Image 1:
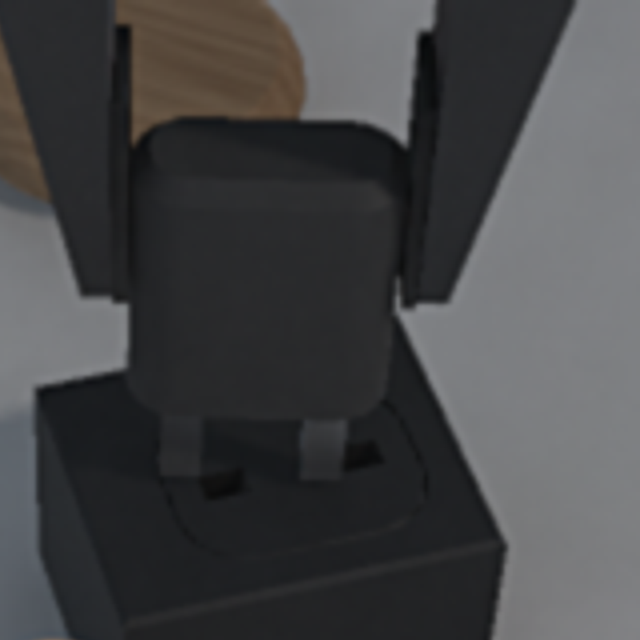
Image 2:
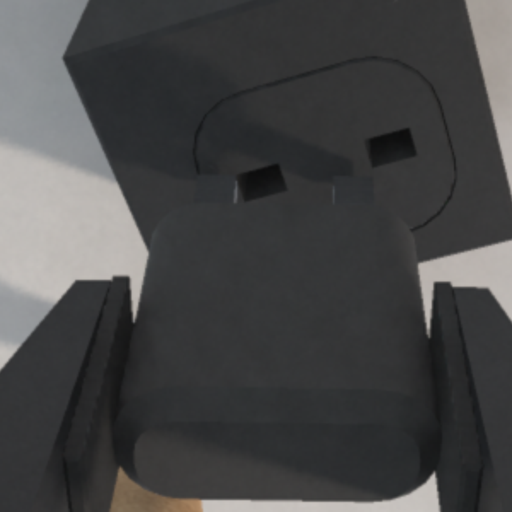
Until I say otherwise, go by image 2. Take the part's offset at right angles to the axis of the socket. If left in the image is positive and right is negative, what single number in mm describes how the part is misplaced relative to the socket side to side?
+6.5 mm
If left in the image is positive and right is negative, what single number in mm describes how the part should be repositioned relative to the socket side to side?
-6.5 mm
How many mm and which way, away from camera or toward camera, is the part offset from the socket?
2.4 mm away from the camera.
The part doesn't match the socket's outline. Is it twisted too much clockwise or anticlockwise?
clockwise
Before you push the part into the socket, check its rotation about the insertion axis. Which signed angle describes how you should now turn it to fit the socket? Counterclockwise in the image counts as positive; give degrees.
+18°
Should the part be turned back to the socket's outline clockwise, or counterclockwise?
counterclockwise
